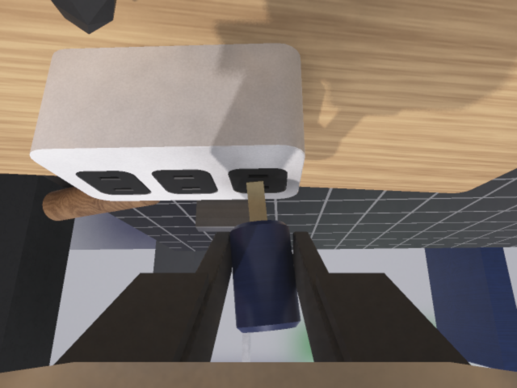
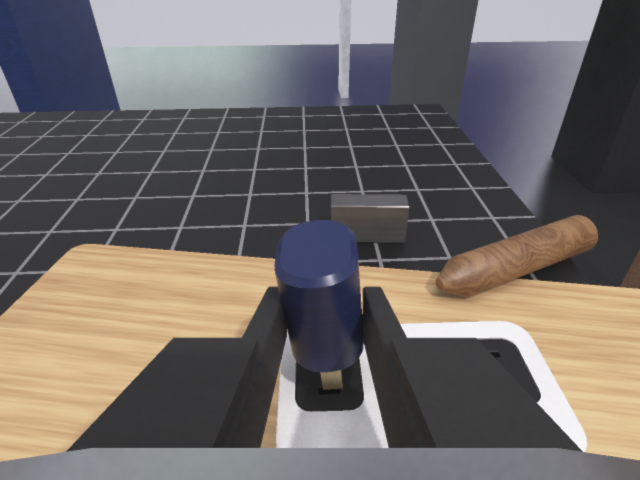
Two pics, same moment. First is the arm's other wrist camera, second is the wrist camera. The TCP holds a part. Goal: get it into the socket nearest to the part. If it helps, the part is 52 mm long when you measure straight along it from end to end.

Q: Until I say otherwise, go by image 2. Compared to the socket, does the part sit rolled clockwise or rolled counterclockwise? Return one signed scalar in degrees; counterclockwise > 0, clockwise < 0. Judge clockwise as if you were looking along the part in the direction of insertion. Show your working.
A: Across its leading end, its midline runs from (323, 371) to (342, 370)
Matched to the socket, that would run from (323, 372) to (342, 370)
So it's rolled about 2° clockwise
Answer: -2

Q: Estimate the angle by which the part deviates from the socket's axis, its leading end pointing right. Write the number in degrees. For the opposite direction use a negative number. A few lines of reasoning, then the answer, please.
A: Leading end at (332, 371)
50 mm back along its center line: (316, 252)
If it were straight, that would be at (334, 251)
The difference has a component of 18.0 px left
At about 3.77 px/mm, that's 18.0 / 3.77 = 4.8 mm
Its tail end leans asin(4.8 / 50) = 6° that way, so its leading end points right
Answer: +6
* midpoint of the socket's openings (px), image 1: (258, 182)
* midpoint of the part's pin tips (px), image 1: (255, 187)
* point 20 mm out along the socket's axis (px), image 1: (258, 231)
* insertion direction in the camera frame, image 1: [0.00, -0.95, 0.32]
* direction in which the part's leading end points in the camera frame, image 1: [-0.10, -0.94, 0.32]
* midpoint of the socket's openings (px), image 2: (328, 374)
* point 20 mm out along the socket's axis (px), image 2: (328, 333)
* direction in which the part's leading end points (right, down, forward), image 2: [0.10, 0.81, 0.58]
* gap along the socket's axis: 2.6 mm
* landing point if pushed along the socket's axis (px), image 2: (332, 376)
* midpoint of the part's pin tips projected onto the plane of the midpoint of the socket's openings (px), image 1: (255, 181)
